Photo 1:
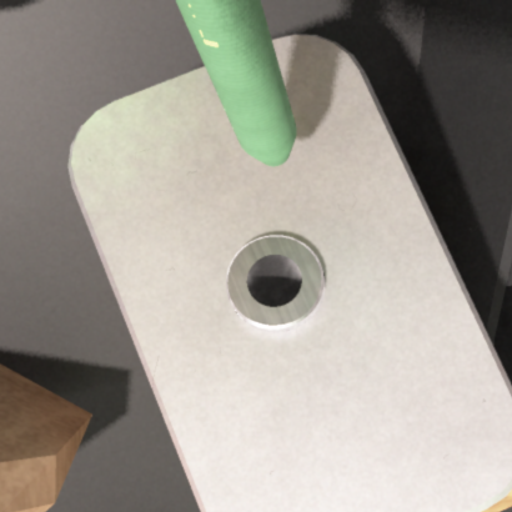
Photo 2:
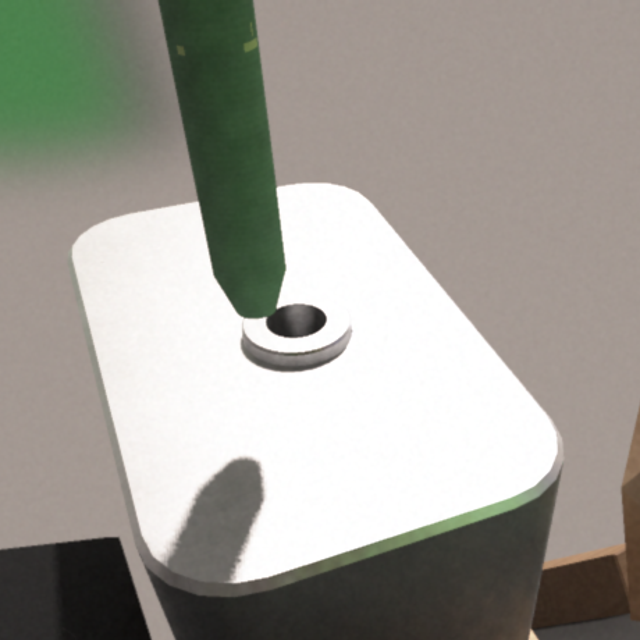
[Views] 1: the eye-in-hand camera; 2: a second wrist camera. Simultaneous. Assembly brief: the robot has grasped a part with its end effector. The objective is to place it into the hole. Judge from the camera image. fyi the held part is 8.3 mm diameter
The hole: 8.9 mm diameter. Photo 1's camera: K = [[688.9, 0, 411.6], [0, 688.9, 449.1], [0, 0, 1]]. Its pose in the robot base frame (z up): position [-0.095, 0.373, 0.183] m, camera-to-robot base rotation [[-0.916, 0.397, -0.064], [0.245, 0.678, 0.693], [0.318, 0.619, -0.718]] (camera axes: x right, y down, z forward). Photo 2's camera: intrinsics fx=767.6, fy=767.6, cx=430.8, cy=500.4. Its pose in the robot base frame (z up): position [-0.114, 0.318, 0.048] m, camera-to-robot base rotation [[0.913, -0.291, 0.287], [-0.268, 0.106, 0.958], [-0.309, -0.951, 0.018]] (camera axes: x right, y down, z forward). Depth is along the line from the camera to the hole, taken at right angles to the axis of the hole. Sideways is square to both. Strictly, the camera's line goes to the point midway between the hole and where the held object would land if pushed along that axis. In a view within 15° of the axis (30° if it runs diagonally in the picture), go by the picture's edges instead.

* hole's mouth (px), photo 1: (274, 280)
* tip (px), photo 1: (273, 150)
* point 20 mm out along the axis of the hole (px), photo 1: (245, 222)
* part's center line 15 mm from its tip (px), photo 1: (250, 86)
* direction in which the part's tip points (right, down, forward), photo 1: [-0.01, 0.10, 0.99]
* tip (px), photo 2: (256, 308)
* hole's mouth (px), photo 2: (296, 320)
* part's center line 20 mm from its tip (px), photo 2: (227, 132)
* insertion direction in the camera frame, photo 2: [-0.01, 0.68, 0.73]
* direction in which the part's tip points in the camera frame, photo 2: [-0.02, 0.70, 0.71]
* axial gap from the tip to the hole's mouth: 12 mm
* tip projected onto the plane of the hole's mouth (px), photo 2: (270, 387)
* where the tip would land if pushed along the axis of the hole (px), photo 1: (287, 191)
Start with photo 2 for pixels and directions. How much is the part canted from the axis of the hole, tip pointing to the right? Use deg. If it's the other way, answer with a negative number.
-1
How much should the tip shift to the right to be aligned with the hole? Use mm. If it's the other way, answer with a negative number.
+5
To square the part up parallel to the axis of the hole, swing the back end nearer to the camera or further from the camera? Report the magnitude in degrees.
2 deg nearer
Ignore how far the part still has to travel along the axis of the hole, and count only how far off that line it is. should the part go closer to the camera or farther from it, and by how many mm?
farther from the camera, 14 mm
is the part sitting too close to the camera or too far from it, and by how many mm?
too close to the camera, 14 mm
